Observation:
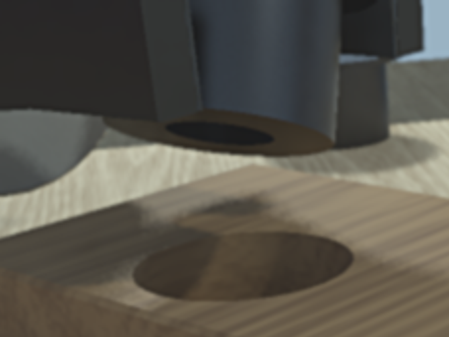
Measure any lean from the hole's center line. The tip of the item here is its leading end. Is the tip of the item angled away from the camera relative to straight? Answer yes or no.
no

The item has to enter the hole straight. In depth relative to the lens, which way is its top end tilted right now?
Away from the lens

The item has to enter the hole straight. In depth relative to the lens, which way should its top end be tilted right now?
Toward the lens

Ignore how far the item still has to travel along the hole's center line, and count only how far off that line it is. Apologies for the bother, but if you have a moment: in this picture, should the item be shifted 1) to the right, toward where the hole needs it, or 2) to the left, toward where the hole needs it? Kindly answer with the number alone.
1

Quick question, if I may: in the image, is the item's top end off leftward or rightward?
It is off 10.2° rightward.

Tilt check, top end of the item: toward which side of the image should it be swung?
Left

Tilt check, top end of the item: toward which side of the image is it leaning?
Right
